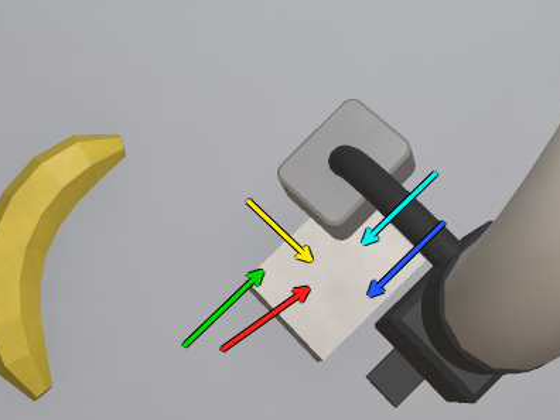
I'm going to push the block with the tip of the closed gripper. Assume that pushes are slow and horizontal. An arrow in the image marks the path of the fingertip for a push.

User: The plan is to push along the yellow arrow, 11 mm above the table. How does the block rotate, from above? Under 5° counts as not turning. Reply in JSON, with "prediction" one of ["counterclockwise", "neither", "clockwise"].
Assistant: {"prediction": "neither"}
